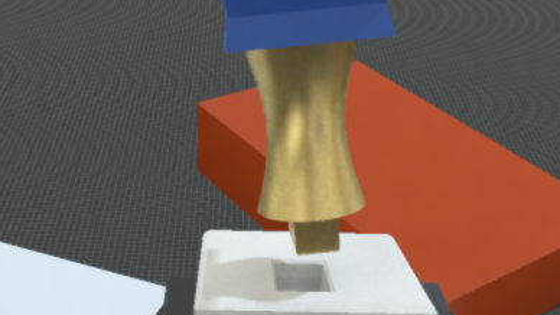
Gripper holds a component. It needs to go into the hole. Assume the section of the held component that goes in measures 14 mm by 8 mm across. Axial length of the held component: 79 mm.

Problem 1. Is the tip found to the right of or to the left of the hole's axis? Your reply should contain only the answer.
Right
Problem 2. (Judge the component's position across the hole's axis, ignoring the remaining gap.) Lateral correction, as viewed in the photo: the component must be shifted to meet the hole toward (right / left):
Left
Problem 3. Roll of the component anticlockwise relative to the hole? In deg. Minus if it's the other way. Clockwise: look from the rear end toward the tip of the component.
2
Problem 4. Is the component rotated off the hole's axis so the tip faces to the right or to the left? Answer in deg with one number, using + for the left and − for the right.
-7
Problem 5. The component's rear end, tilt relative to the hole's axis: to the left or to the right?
Left
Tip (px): (313, 243)
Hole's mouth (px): (301, 274)
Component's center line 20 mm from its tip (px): (306, 135)
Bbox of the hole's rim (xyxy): [274, 260, 331, 290]
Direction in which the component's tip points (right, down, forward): [0.09, 0.92, 0.37]
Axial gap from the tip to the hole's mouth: 6.6 mm
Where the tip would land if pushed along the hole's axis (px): (311, 276)
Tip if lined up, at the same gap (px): (303, 242)
